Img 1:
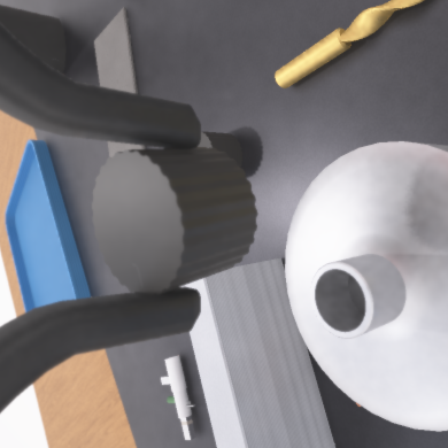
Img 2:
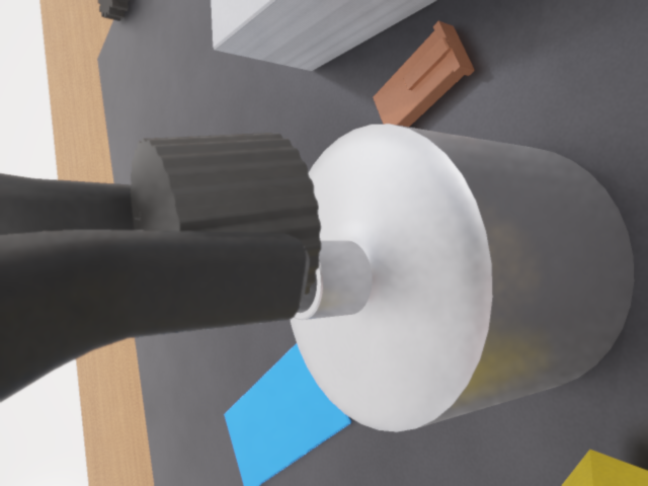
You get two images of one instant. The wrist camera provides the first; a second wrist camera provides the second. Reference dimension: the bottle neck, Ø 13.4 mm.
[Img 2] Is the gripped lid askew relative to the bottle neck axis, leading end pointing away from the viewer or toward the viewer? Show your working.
Leading end at [277, 219]
10 mm back along its center line: [199, 229]
If it were straight, that would be at [202, 217]
The difference has a component of 4.6 px away from the viewer
At about 3.8 px/mm, that's 4.6 / 3.8 = 1.2 mm
Its tail end leans asin(1.2 / 10) = 7° that way, so its leading end points toward the viewer
=> Toward

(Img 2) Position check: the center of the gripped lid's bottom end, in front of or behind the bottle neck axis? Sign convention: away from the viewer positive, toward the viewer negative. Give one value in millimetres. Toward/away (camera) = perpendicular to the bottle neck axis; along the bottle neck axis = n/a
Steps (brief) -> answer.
Img 2: leading end at [277, 219], bottle neck at [298, 280]
Img 1: leading end at [208, 209], bottle neck at [338, 300]
Let g be the gap along the axis, d the offset away from img 2's camera, and s the offset downward in img 2
s ≈ -8.7 mm
In img 2 it looks 2.0 mm out along the axis: 0.83 g + 0.56 d + 0.03 s = 2.0
In img 1 it looks -20.7 mm across the axis (down is positive): 0.99 d + 0.11 s = -20.7
Solving: g = 16.2 mm, d = -19.9 mm
=> -19.9
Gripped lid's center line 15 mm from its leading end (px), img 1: [133, 224]
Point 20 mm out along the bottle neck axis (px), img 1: [251, 329]
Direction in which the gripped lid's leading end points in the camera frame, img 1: [0.61, -0.15, 0.78]
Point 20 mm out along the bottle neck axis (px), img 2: [185, 287]
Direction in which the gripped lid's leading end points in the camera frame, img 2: [0.86, -0.14, 0.50]
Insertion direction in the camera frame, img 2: [0.80, -0.01, 0.60]
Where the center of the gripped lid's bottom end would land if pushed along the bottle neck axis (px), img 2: [376, 221]
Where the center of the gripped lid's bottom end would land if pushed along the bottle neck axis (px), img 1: [277, 204]
